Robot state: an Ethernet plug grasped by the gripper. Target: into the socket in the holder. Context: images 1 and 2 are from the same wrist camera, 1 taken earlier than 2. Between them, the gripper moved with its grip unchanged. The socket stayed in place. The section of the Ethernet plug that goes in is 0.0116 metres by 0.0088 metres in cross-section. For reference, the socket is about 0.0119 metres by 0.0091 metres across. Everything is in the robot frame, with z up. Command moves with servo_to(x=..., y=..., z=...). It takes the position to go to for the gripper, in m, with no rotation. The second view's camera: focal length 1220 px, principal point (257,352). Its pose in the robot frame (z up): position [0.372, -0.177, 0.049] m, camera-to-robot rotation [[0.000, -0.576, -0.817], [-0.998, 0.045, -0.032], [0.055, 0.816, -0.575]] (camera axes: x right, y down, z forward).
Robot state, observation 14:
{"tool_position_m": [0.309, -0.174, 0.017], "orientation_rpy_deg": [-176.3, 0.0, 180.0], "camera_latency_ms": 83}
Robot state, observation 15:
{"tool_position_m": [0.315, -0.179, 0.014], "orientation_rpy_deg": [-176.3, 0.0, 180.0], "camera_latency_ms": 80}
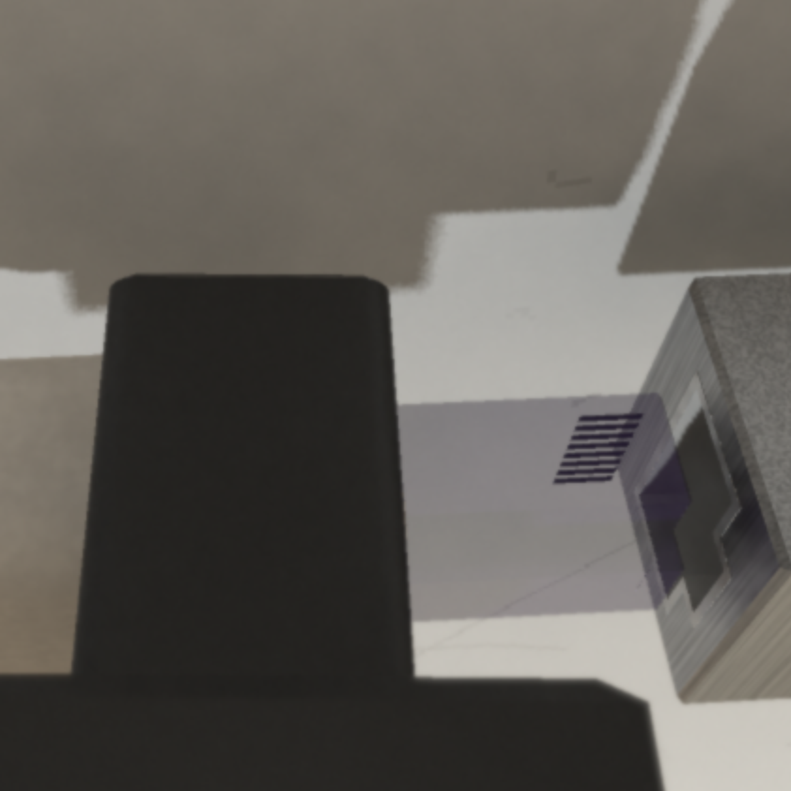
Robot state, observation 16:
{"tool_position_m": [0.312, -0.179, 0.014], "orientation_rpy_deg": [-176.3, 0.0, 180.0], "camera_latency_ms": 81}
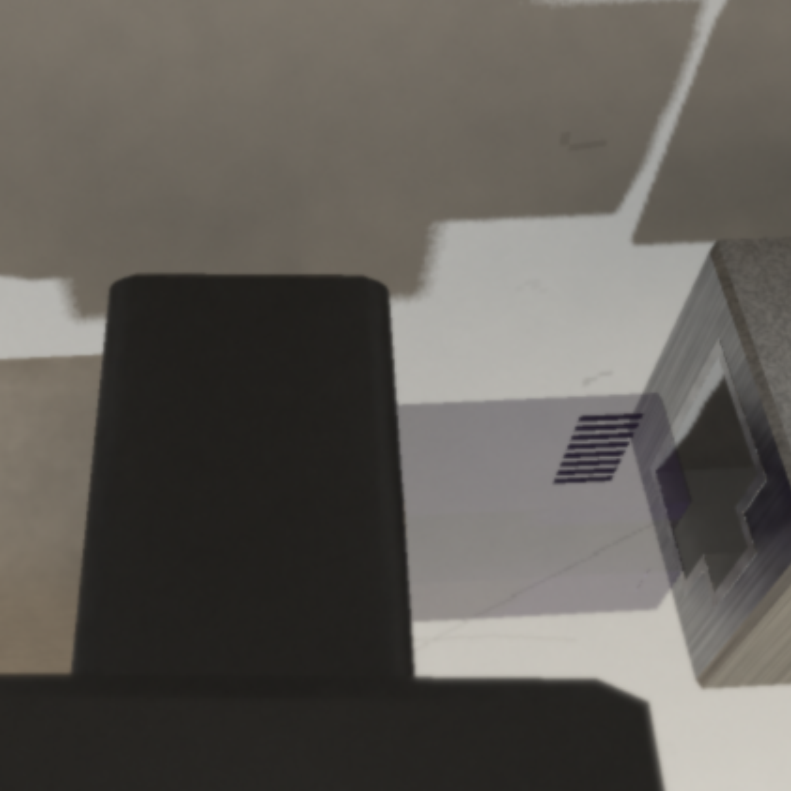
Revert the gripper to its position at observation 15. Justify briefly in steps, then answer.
Now at [0.312, -0.179, 0.014]
Move by [0.003, 0.000, 0.000]
x: 0.312 + 0.003 = 0.315
y: -0.179 + 0.000 = -0.179
z: 0.014 + 0.000 = 0.014
Answer: servo_to(x=0.315, y=-0.179, z=0.014)
